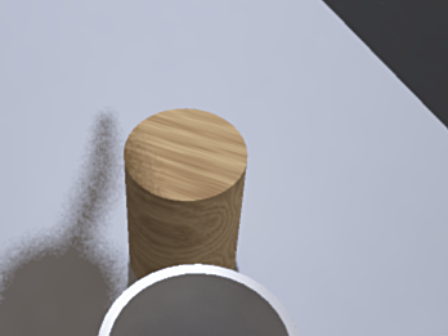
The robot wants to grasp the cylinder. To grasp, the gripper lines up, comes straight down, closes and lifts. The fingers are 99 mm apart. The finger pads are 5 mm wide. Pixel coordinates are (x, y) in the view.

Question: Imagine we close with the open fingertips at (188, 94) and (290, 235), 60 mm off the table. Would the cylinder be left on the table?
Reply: Yes
